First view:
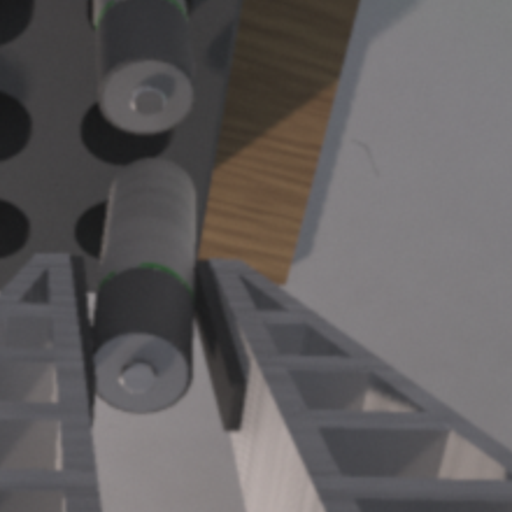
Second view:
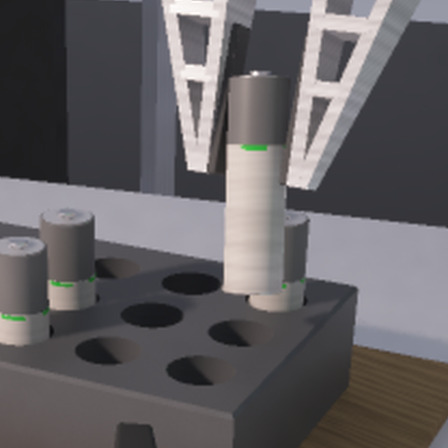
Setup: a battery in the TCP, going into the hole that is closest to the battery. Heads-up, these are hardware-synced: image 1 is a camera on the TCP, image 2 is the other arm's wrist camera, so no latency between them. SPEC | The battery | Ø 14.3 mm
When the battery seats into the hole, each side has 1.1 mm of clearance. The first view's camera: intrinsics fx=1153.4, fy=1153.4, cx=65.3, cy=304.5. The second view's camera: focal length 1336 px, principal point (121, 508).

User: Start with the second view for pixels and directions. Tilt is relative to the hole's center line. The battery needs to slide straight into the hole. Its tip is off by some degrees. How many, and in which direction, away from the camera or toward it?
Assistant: 16 degrees, toward the camera.
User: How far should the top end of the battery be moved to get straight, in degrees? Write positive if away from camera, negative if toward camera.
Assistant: -16°
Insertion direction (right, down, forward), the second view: [0.00, 0.86, 0.52]
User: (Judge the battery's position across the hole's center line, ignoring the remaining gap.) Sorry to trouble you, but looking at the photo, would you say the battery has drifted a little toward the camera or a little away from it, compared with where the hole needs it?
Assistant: toward
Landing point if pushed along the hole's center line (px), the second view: (249, 340)
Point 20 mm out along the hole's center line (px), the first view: (133, 209)
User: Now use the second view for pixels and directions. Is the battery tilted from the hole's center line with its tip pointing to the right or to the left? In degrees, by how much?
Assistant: 1° right
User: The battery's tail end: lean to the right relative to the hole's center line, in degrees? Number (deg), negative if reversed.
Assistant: -1
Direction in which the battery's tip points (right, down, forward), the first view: [0.10, -0.55, 0.83]
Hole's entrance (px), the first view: (127, 129)
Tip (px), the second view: (252, 292)
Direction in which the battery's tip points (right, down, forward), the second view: [-0.01, 0.97, 0.26]
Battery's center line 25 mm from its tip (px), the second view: (256, 186)
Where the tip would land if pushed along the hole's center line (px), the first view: (148, 145)
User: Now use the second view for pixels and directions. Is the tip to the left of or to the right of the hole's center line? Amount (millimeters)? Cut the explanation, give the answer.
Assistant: 2.4 mm right
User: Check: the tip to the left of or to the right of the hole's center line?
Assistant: Right
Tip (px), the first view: (152, 195)
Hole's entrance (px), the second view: (240, 332)
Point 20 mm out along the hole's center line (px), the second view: (244, 257)
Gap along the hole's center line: 12.9 mm
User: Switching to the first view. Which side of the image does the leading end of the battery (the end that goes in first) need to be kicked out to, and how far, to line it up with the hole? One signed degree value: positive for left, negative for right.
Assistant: 5°
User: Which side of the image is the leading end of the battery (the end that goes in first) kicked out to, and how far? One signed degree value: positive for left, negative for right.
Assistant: -5°
